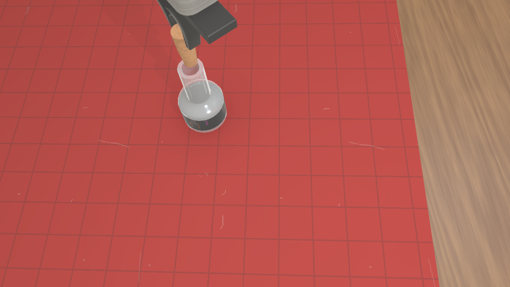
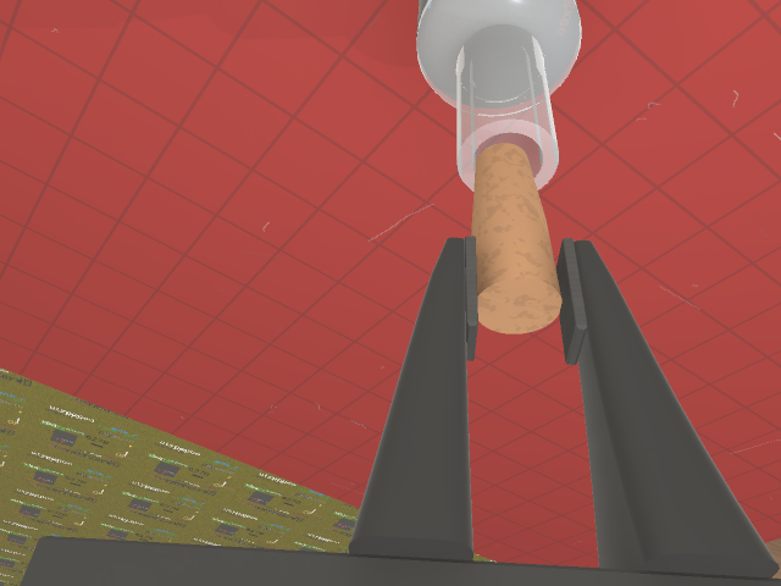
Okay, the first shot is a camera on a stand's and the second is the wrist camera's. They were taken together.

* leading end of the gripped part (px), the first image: (190, 61)
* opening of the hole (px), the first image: (190, 67)
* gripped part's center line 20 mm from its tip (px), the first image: (185, 44)
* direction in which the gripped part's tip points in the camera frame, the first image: [0.04, 0.38, 0.92]
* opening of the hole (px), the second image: (507, 161)
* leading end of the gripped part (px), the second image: (501, 164)
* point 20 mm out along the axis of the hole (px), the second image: (513, 234)
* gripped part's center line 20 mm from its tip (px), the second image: (510, 240)
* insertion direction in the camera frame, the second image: [0.07, -0.74, 0.67]
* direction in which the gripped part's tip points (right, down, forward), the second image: [0.05, -0.75, 0.66]
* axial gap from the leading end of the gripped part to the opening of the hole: 3.8 mm
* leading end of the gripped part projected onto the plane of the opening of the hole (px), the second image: (500, 151)
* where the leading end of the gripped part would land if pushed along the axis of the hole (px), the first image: (191, 64)
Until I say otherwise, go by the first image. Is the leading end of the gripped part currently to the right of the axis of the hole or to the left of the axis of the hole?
right
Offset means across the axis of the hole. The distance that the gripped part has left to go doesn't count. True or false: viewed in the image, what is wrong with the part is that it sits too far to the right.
True
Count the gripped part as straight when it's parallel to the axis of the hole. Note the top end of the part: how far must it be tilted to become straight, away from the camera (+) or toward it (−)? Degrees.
2°
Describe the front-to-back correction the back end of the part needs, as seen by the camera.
Leaning away from the camera
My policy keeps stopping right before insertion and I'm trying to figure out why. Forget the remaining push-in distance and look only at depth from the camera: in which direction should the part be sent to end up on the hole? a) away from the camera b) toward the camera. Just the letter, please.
b
